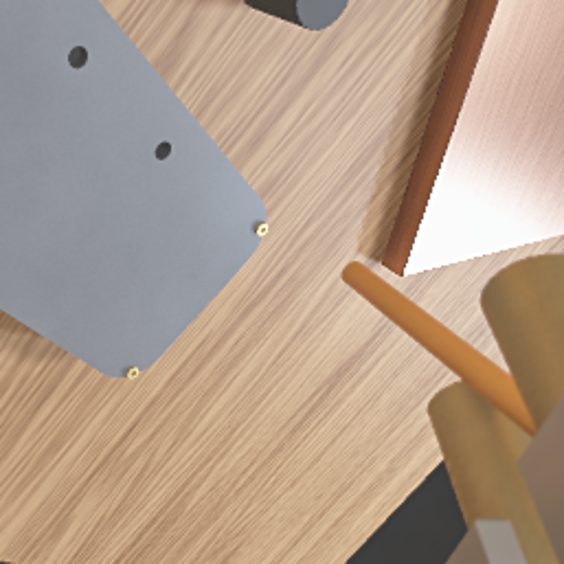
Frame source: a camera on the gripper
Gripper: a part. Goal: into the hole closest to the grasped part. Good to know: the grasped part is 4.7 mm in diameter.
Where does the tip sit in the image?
[352, 272]
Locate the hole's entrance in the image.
[163, 150]
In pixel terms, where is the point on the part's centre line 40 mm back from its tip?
[485, 377]
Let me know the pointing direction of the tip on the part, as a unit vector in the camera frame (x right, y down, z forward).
[-0.19, -0.47, 0.86]
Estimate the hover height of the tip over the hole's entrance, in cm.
6.90 cm
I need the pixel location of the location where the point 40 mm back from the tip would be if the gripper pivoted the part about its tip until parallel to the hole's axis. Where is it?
[536, 396]
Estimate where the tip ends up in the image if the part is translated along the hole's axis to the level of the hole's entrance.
[162, 143]
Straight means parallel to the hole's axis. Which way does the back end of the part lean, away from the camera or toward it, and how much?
Toward the camera, 19.3 degrees.
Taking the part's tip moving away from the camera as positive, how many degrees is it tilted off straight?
19.3°
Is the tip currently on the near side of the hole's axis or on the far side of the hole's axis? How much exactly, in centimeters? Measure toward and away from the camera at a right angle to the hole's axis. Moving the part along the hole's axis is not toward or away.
near side, 0.14 cm
